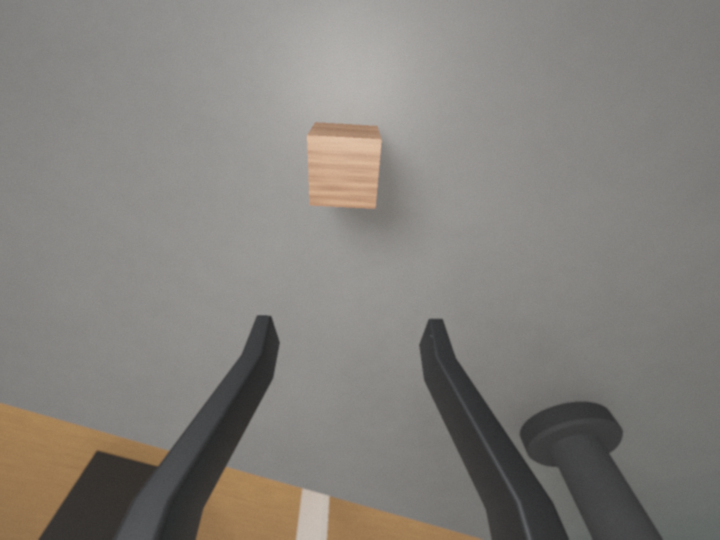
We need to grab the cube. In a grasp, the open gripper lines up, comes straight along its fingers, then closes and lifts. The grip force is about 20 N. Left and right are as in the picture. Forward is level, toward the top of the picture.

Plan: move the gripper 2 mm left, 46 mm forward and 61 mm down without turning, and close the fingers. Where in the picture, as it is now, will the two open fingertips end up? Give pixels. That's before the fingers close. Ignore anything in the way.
(283, 171) and (407, 175)

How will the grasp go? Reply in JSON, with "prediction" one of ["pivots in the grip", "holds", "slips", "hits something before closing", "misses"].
{"prediction": "holds"}

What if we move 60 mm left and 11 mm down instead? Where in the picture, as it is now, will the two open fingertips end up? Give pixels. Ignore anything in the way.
(142, 312) and (282, 315)

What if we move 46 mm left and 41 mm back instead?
(193, 393) and (319, 395)
